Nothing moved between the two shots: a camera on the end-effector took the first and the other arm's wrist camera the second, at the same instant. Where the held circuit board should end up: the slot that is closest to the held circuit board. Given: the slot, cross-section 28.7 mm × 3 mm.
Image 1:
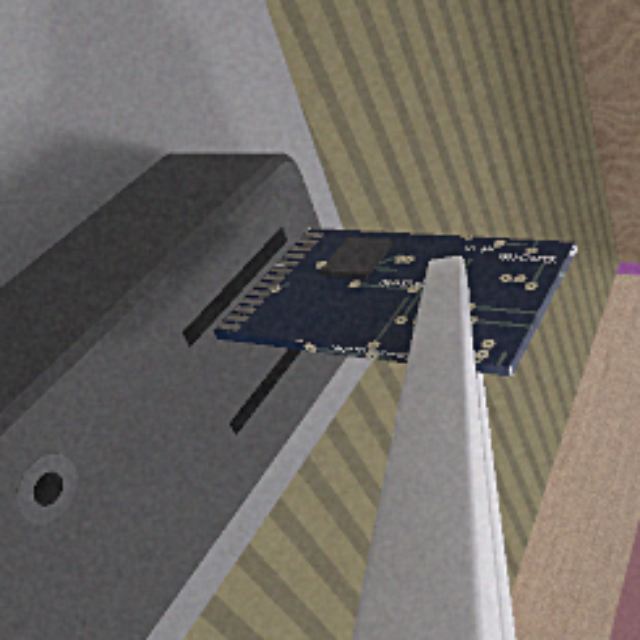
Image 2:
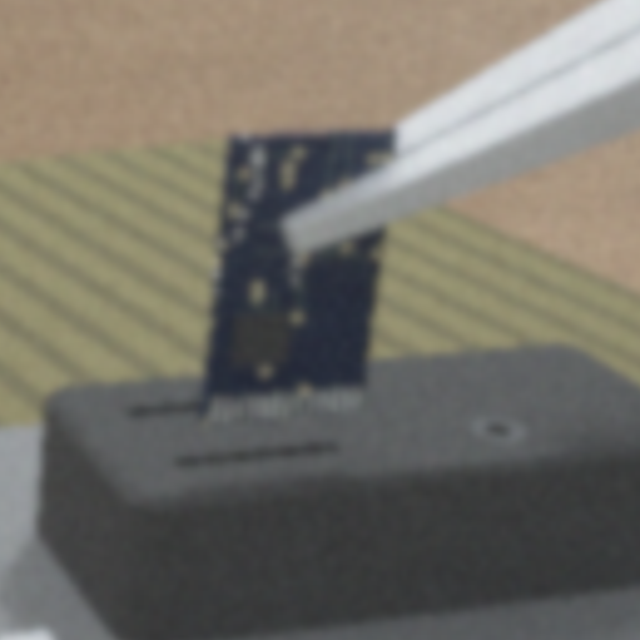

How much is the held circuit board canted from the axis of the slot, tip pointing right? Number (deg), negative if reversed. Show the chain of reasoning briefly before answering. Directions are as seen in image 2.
Tip at [281, 416]
30 mm back along its center line: [302, 233]
If it were straight, that would be at [302, 233]
The difference has a component of 0.4 px left
At about 6.8 px/mm, that's 0.4 / 6.8 = 0.1 mm
Its tail end leans asin(0.1 / 30) = 0° that way
Final answer: 0
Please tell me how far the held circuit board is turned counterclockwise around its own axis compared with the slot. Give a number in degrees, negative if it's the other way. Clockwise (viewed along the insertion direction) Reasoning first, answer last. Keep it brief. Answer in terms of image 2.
Across its tip, its midline runs from [200, 422] to [360, 409]
Matched to the slot, that would run from [201, 423] to [359, 408]
So it's rolled about 1° clockwise
Final answer: -1
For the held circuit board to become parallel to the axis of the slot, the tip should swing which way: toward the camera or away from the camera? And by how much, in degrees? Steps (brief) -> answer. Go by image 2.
If it were straight, the held circuit board would be seen about 66° from end-on
It's seen about 67° from end-on
Its tail end leans 67 - 66 = 1° away from the camera, so its tip points toward the camera
Final answer: 1 degree away
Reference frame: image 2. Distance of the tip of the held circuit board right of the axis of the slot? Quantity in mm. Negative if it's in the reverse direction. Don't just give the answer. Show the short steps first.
Tip at [281, 416], slot at [257, 454]
Gap along the axis ≈ 7.7 mm
Pushed straight in, it lands at [276, 460]
Its miss has a component of 19.0 px right
Scale that way ≈ 6.47 px/mm
Offset = 19.0 / 6.47 = 2.9 mm
Final answer: +2.9
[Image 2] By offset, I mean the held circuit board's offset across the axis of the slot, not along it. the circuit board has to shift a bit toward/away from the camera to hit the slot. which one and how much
away, 1.5 mm
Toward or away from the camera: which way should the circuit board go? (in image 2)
Away from the camera
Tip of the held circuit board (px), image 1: [265, 279]
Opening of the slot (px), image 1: [238, 283]
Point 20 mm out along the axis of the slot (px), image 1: [343, 292]
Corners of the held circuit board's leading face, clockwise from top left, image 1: [308, 227], [311, 236], [216, 339], [212, 330]
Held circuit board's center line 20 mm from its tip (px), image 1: [377, 289]
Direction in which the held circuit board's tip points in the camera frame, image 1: [-0.90, -0.09, 0.43]
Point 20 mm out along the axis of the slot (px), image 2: [271, 337]
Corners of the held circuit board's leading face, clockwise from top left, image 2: [198, 420], [358, 407], [362, 411], [202, 425]
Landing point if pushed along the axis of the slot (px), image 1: [226, 276]
